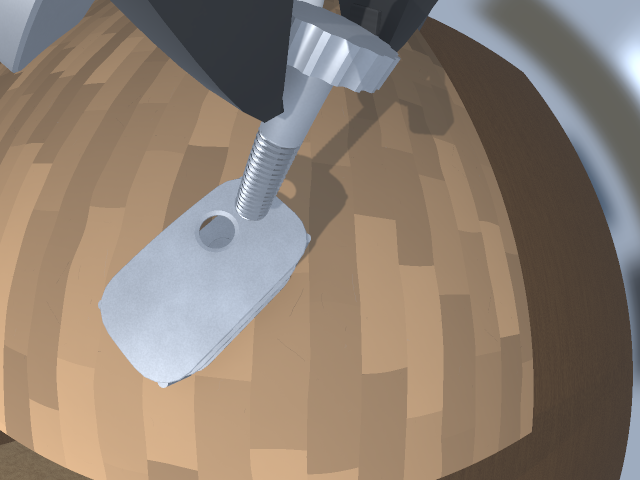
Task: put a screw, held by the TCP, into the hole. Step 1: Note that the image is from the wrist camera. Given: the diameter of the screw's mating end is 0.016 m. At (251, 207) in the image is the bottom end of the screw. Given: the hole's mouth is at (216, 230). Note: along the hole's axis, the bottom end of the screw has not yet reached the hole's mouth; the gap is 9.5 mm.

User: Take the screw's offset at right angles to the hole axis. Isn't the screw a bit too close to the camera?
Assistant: No
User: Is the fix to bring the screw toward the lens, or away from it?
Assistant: Toward the lens, 5.1 mm.
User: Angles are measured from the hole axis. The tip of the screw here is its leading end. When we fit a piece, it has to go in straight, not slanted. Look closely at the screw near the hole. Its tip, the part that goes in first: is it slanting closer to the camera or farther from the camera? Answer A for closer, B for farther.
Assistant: A
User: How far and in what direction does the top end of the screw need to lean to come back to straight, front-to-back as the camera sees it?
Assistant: 7° toward the camera
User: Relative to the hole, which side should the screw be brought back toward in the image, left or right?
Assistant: Left
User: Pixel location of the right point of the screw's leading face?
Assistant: (266, 207)
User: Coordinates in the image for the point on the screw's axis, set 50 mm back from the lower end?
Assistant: (288, 116)
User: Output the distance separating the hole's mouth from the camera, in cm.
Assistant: 12.8 cm
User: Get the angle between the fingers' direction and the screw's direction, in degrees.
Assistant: 25 deg
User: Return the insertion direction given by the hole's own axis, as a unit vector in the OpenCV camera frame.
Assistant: [-0.24, 0.38, 0.89]
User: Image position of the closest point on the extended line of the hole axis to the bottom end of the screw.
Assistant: (214, 221)
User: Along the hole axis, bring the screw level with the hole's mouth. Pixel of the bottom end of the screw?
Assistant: (251, 217)
